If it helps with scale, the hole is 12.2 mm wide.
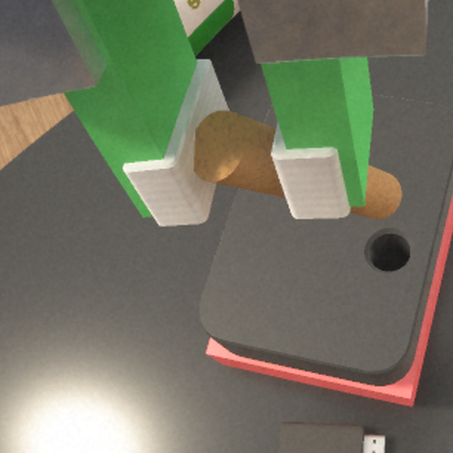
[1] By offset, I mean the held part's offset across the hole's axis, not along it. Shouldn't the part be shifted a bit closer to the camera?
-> Yes
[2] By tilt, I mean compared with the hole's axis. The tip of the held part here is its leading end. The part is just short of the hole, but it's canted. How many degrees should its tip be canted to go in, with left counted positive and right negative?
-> +22.7°
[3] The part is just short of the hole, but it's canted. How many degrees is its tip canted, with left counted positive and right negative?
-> -22.7°
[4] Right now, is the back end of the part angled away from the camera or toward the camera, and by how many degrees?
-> Toward the camera, 14.7 degrees
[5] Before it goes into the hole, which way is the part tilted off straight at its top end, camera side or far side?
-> Camera side
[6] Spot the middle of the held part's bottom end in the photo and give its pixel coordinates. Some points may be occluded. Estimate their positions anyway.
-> [379, 195]
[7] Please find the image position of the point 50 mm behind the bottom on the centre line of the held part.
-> [260, 158]
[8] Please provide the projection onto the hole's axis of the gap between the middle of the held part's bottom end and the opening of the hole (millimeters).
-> 31 mm
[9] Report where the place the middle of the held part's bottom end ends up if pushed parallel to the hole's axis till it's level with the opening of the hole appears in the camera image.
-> [389, 245]
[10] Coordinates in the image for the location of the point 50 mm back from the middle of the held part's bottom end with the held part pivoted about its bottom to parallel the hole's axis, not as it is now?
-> [353, 65]
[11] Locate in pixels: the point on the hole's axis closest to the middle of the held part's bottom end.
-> [379, 200]
